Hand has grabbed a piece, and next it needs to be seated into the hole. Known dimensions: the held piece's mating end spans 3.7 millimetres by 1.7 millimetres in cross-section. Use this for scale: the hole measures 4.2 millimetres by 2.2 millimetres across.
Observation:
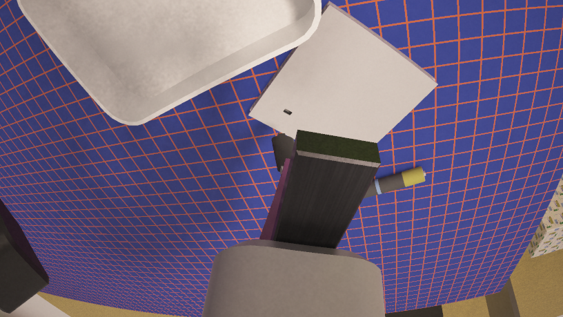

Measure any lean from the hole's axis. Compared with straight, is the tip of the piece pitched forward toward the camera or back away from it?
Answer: The tip is pitched back away from the camera.
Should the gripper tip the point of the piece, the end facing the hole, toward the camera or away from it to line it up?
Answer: Toward the camera
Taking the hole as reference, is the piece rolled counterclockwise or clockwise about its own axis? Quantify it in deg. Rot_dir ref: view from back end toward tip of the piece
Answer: Unclear from this view: probably between 13° clockwise and 30° counterclockwise. I'd look again from closer, or from another side.
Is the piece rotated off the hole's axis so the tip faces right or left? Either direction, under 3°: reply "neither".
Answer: Left
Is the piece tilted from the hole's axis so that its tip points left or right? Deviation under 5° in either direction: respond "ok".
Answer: Left
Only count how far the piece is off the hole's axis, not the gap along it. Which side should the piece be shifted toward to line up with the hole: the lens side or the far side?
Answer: the far side
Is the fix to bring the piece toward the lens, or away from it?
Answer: Away from the lens, 2.2 mm.
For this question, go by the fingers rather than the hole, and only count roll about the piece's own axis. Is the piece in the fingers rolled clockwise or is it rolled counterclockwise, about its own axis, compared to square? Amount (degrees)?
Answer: Unclear from this view: somewhere between 13° clockwise and 30° counterclockwise. I'd look again from closer, or from another side.
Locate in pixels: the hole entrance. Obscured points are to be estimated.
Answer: (287,112)
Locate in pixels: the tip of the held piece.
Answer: (281,134)
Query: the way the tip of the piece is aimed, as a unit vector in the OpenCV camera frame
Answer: [-0.14, -0.53, 0.83]
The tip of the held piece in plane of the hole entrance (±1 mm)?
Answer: No
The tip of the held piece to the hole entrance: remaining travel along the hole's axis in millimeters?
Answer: 21.8 mm
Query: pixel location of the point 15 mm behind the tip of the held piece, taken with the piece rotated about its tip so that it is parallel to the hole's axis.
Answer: (278,155)
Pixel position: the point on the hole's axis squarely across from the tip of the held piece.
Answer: (284,138)
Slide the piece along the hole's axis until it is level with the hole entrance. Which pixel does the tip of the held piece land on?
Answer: (284,108)
